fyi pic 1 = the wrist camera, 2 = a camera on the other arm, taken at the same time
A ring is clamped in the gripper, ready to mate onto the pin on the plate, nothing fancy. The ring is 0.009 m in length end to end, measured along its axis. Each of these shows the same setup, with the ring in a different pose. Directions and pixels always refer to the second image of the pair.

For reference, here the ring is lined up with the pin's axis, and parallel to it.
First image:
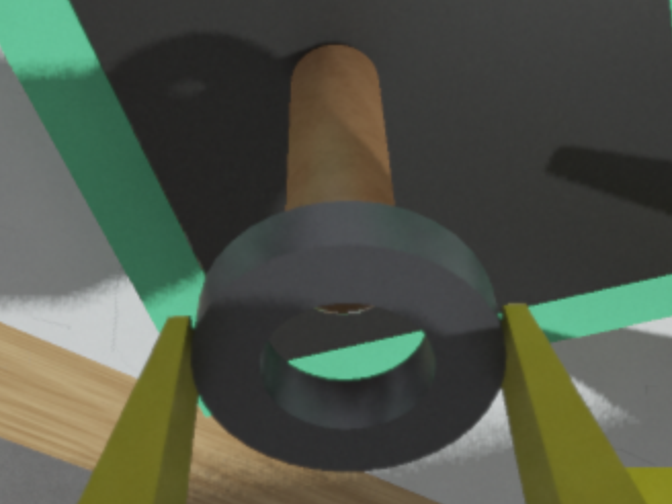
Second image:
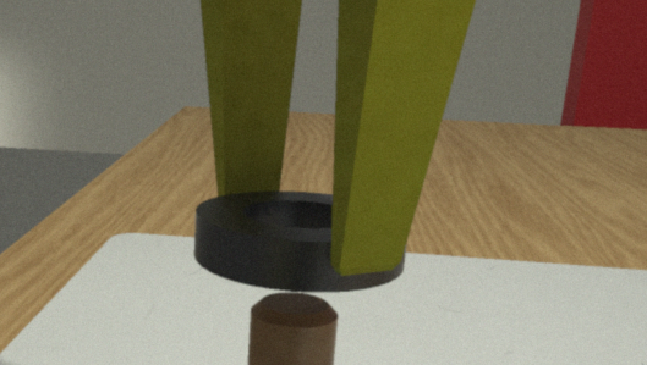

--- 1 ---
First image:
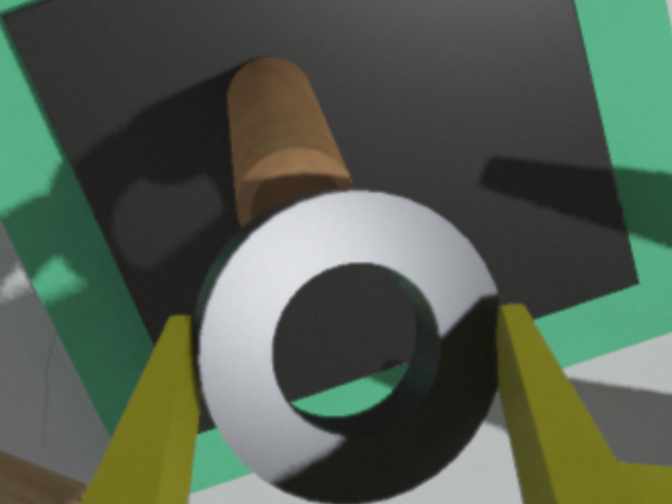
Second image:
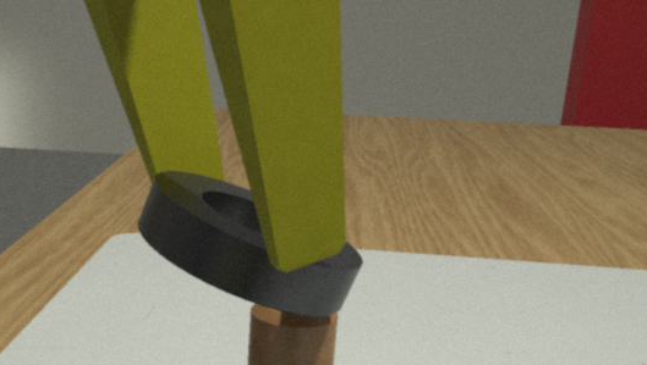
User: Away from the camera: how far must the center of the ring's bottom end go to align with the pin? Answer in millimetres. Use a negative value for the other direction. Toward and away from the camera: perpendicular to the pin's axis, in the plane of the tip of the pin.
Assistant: 10.6
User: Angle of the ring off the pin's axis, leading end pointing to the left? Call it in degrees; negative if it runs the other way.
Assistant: 20
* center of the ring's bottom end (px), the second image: (240, 262)
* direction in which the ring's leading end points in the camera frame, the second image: [-0.37, 0.87, 0.32]

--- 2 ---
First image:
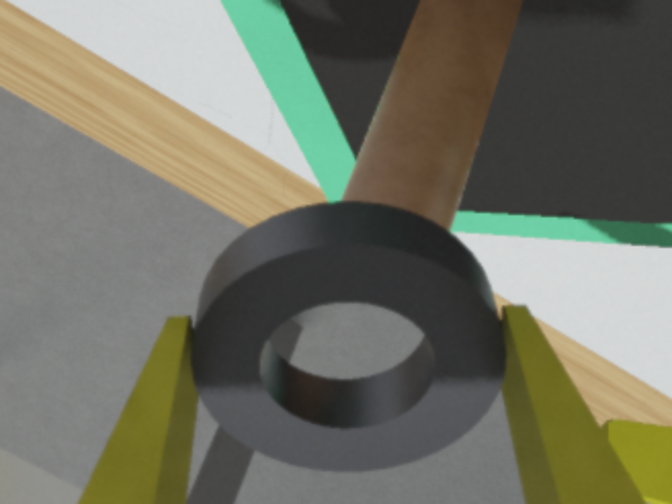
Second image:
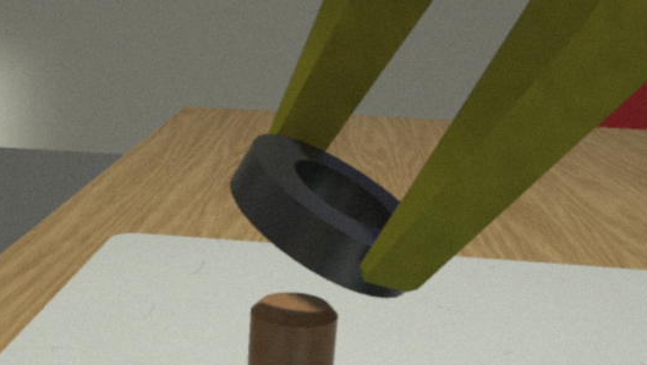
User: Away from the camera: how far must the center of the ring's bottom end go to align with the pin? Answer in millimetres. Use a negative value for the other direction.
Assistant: -3.2
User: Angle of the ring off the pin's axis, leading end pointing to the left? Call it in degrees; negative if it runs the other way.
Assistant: 27
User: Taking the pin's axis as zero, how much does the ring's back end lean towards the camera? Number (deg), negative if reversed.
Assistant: 8
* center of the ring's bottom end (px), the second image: (319, 232)
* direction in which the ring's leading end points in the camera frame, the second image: [-0.47, 0.76, 0.45]

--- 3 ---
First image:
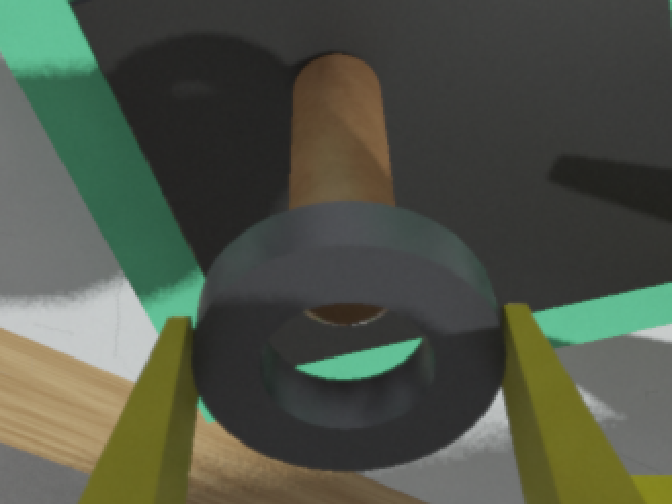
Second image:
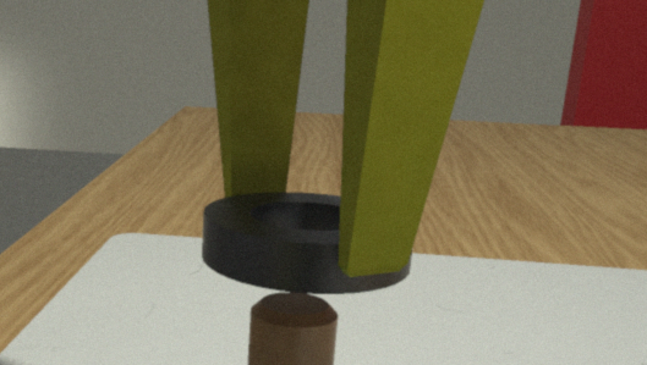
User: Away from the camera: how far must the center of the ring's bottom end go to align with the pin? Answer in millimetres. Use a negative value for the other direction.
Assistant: -1.3
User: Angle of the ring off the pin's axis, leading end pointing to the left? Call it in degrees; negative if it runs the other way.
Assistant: 0
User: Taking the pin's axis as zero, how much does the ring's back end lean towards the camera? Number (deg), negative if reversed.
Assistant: 0
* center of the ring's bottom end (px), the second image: (304, 261)
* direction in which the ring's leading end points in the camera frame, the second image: [-0.04, 0.94, 0.33]

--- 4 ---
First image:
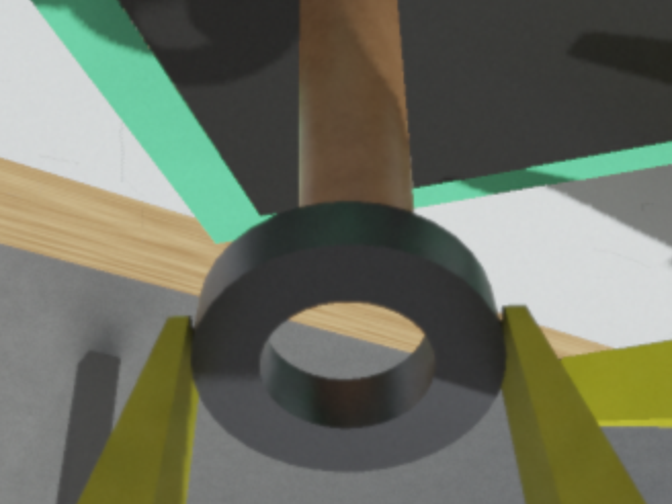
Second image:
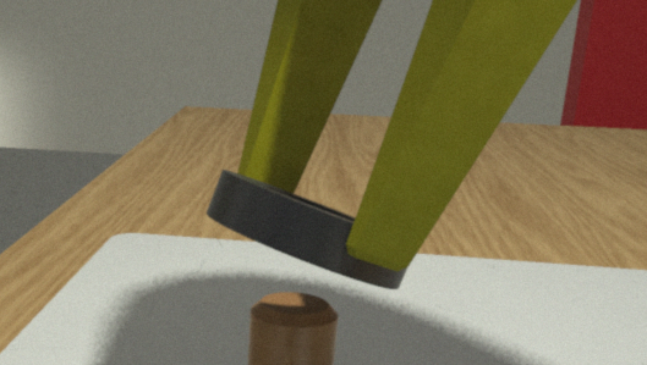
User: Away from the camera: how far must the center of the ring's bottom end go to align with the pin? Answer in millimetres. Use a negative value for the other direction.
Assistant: -3.0
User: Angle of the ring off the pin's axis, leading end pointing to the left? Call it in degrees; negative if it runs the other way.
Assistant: 18
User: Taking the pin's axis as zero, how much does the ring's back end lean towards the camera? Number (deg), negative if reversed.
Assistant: -11
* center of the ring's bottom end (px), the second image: (301, 250)
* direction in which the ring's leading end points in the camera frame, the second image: [-0.35, 0.92, 0.17]
